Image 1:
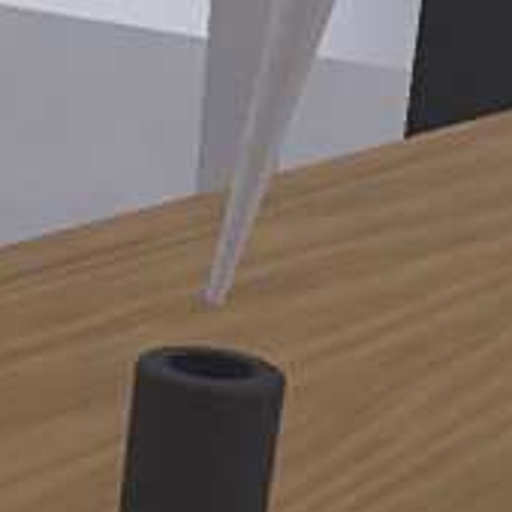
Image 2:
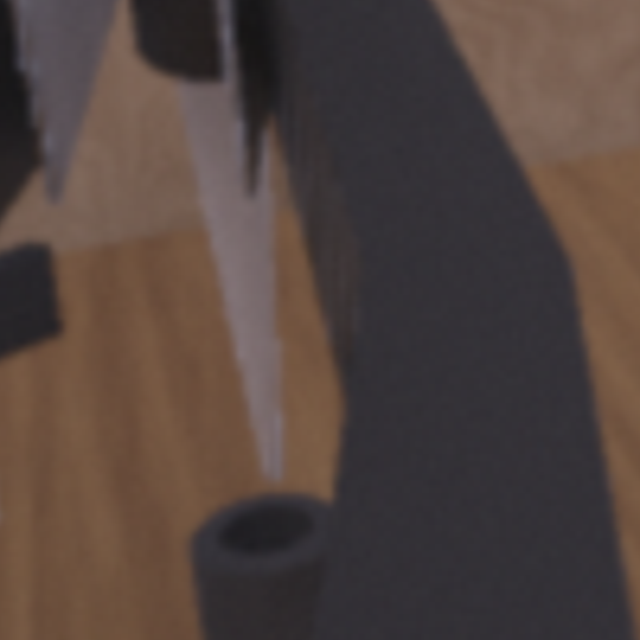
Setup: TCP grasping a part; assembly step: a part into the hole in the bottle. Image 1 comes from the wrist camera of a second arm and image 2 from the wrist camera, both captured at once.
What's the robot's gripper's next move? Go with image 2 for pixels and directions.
Swing the part's tail end 17 degrees farther from the camera, pivoting on its tip. Shift the part 1.3 mm left and 0.9 mm farther from the camera. Then slide it straight in.
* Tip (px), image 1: (213, 303)
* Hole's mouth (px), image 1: (211, 366)
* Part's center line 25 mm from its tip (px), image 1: (298, 23)
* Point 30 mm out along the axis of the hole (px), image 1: (256, 13)
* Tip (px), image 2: (274, 475)
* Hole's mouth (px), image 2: (266, 529)
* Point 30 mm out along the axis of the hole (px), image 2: (219, 195)
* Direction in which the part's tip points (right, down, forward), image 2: [0.05, 0.88, 0.47]
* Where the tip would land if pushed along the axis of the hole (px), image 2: (282, 532)
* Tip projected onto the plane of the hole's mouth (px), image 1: (206, 360)
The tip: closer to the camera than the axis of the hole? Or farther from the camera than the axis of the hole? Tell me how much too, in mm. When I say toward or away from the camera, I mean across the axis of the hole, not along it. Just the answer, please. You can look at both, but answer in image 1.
Farther, 1.5 mm
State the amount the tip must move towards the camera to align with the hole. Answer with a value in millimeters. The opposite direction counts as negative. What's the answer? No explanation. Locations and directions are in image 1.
+1.5
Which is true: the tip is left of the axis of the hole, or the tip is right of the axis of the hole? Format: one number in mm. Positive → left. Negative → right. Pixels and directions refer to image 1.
+0.5
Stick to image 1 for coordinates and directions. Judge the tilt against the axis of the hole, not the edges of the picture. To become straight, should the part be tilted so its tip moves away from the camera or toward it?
It should be tilted so its tip moves away from the camera.
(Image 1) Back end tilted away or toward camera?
away
